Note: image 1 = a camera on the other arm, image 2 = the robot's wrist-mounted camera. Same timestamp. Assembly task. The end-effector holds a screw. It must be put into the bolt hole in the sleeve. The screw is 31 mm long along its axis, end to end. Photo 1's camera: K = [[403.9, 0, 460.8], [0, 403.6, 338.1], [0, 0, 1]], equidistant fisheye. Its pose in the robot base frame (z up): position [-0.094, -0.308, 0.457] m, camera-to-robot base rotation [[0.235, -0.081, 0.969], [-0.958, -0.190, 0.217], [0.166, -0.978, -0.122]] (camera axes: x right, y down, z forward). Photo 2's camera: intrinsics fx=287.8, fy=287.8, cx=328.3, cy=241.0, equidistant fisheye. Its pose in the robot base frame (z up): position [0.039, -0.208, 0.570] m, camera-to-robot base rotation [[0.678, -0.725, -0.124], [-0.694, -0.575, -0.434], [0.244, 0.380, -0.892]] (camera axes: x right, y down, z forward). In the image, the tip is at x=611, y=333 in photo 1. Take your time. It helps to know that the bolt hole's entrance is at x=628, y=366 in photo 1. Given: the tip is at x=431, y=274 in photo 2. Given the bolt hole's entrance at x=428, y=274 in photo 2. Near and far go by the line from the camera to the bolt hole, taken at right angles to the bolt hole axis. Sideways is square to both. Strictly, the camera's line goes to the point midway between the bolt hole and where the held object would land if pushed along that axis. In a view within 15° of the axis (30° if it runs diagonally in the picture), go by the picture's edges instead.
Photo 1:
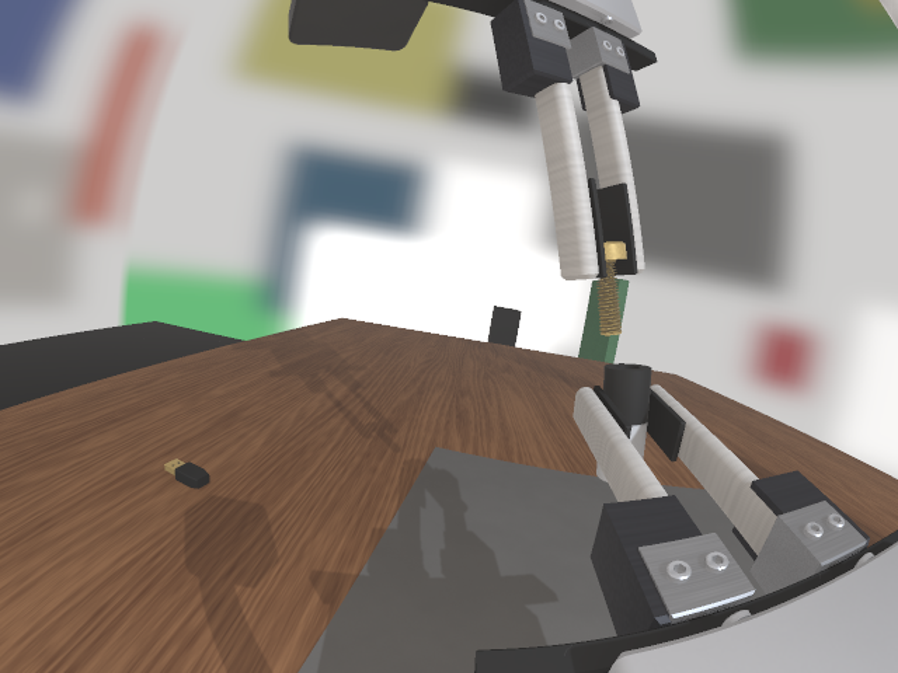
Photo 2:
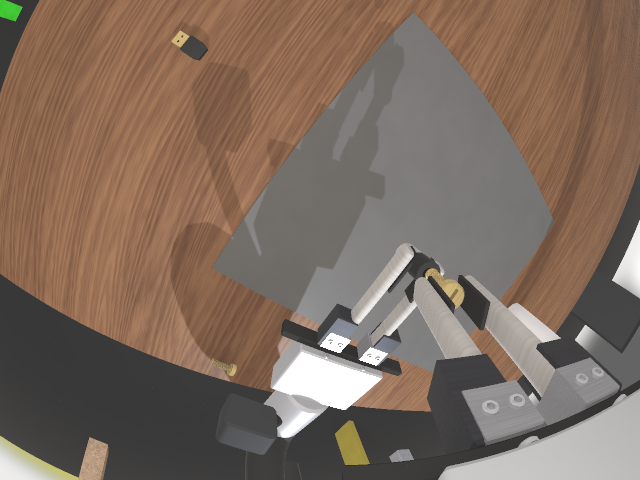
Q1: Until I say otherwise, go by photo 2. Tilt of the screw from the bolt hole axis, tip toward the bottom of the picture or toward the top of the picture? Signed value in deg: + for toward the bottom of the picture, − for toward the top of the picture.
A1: -4

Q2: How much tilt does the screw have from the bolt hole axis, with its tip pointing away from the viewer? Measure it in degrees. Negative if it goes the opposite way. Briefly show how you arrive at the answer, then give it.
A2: If it were straight, the screw would be seen about 36° from end-on
It's seen about 30° from end-on
Its tail end leans 36 - 30 = 6° toward the viewer, so its tip points away from the viewer
=> +6

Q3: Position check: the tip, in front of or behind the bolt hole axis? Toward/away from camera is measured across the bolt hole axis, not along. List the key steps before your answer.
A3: Photo 2: tip at x=431, y=274, bolt hole at x=428, y=274
Photo 1: tip at x=611, y=333, bolt hole at x=628, y=366
Let g be the gap along the axis, d the offset away from photo 2's camera, and s the offset downward in photo 2
s ≈ -1.1 mm
In photo 2 it looks 1.3 mm out along the axis: 0.58 g + 0.82 d = 1.3
In photo 1 it looks 11.1 mm out along the axis: 0.99 g + 0.03 d - 0.14 s = 11.1
Solving: g = 11.2 mm, d = -6.4 mm
=> In front

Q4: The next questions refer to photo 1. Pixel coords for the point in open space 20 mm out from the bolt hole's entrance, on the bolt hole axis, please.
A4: x=630, y=308

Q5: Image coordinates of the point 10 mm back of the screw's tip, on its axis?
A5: x=609, y=304

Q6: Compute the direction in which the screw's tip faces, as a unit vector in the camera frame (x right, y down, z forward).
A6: [0.12, 0.98, 0.14]

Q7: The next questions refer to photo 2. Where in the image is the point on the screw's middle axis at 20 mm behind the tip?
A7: x=443, y=289

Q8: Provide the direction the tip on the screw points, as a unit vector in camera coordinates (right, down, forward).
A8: [0.01, -0.27, 0.96]

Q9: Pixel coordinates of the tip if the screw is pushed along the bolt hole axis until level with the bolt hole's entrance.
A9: x=423, y=267

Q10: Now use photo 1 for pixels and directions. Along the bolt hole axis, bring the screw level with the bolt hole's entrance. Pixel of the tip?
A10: x=609, y=366
